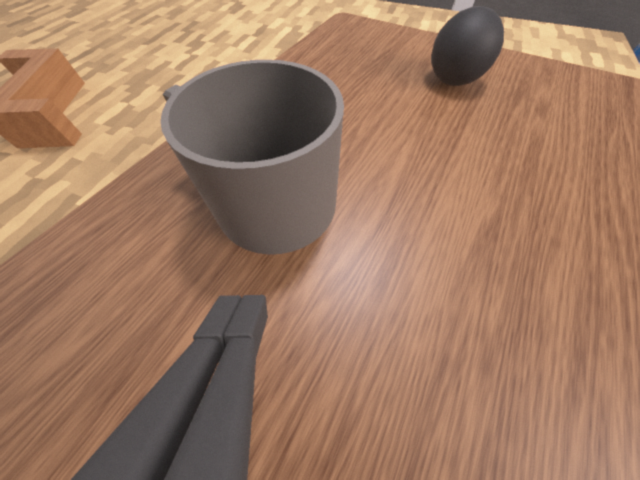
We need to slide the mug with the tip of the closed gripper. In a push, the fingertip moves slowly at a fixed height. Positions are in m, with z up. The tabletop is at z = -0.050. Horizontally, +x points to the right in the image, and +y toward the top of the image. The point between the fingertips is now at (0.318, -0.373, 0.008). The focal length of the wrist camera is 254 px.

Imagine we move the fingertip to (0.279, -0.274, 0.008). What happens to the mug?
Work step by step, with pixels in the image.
The push goes from (243, 307) to (201, 130).
In the image, it goes mostly up.
The center of mass is at (263, 168). Projected to the push's height, it's at (253, 131).
The push's line passes left of the center of mass.
Pushing up, left of the center of mass, turns it clockwise.
Answer: It slides, and turns clockwise by about 30° (seen from above).
